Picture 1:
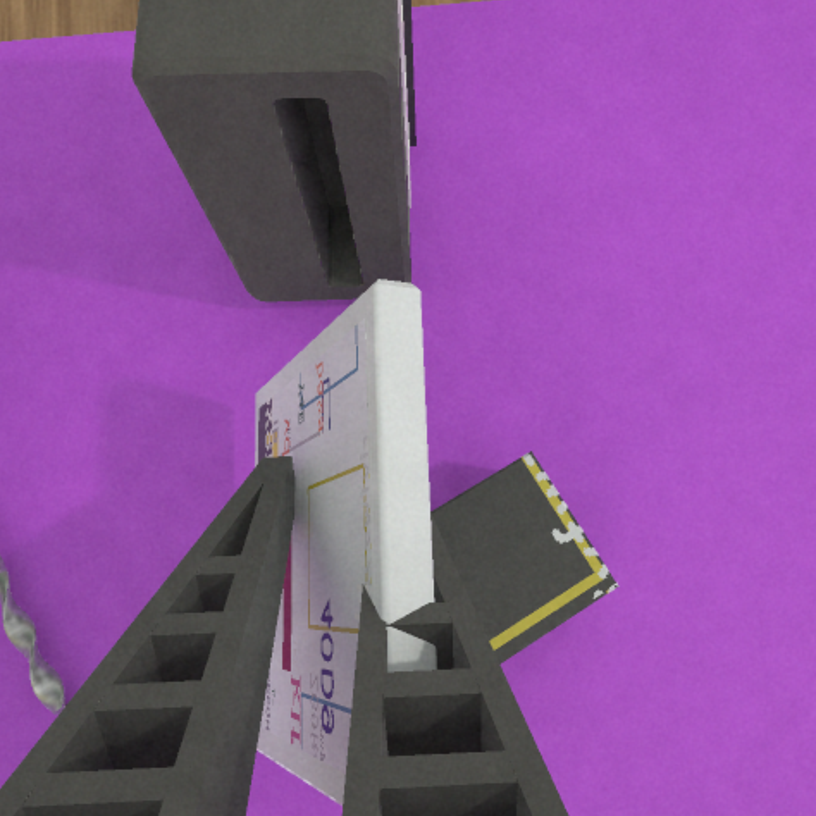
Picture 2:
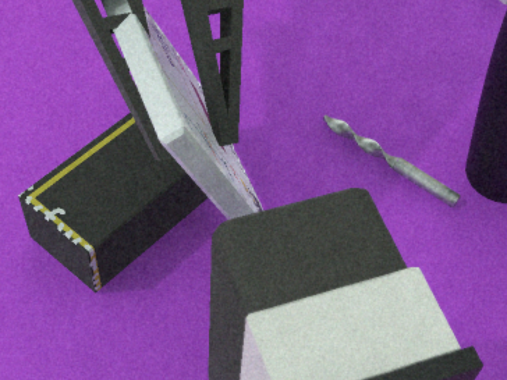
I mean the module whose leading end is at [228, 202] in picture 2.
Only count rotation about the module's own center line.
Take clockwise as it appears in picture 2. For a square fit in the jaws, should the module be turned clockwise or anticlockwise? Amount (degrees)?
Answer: clockwise, 25°
